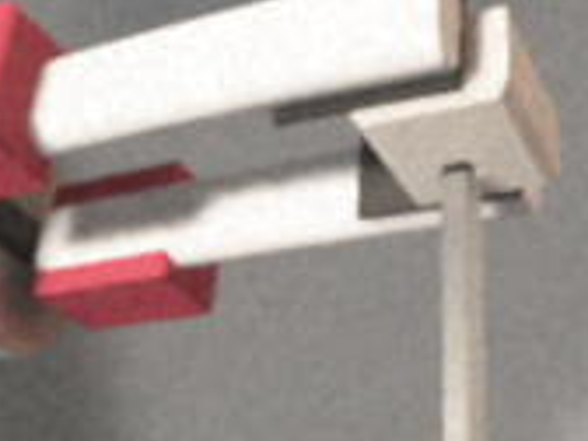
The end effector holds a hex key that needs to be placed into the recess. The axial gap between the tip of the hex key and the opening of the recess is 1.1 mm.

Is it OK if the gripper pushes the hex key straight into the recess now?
Yes. It's lined up and straight, so push it straight in.
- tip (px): [461, 179]
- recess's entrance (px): [460, 173]
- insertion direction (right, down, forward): [0.00, -0.91, 0.42]
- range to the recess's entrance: 18.9 cm
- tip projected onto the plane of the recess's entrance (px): [461, 173]
